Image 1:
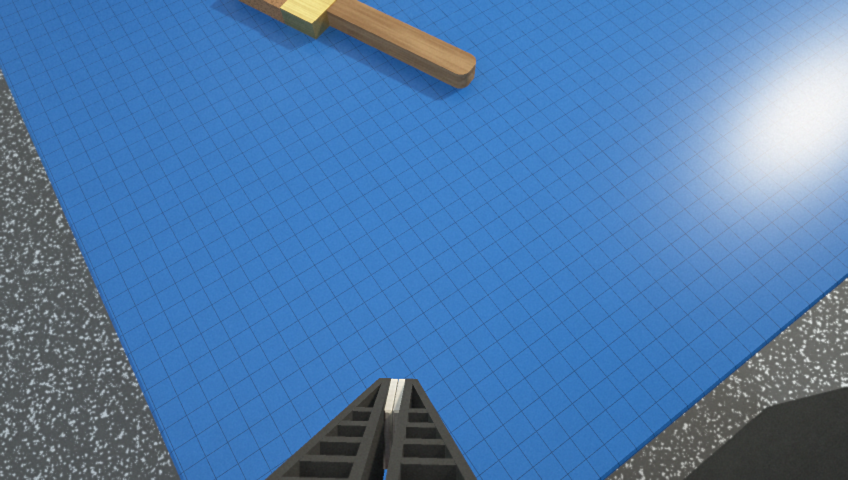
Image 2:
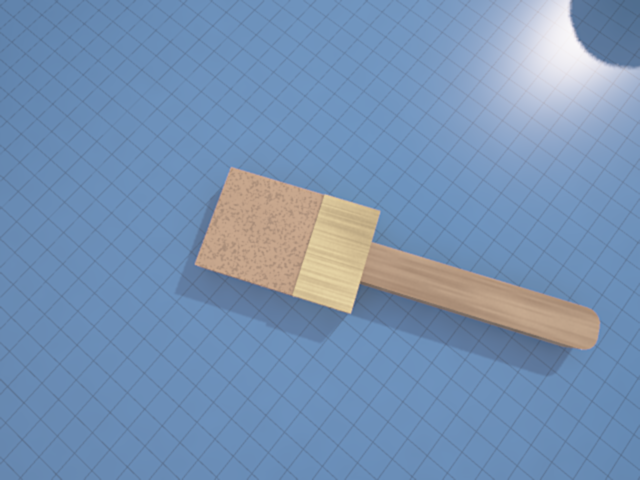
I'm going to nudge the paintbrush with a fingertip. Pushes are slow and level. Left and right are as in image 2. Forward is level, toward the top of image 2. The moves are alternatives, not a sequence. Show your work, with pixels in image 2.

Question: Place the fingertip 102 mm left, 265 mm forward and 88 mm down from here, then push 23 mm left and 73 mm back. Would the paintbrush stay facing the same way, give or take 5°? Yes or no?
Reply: Center of mass: (360, 261)
Path: (403, 202) to (357, 366)
Looking along the push, its line passes 11 mm left of the center of mass.
Pushing on the left turns it clockwise.
Answer: No

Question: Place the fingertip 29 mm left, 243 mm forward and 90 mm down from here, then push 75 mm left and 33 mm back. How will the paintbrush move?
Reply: Center of mass: (360, 261)
Path: (564, 250) to (404, 324)
Looking along the push, its line passes 33 mm left of the center of mass.
Pushing on the left turns it clockwise.
Answer: It slides, and turns clockwise by about 35° (seen from above).

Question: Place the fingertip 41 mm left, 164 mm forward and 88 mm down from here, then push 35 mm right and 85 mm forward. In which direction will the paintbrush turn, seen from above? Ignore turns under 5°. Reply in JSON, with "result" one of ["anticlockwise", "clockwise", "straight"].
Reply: Center of mass: (360, 261)
Path: (560, 435) to (615, 234)
Looking along the push, its line passes 103 mm right of the center of mass.
Pushing on the right turns it counterclockwise.
Answer: {"result": "anticlockwise"}
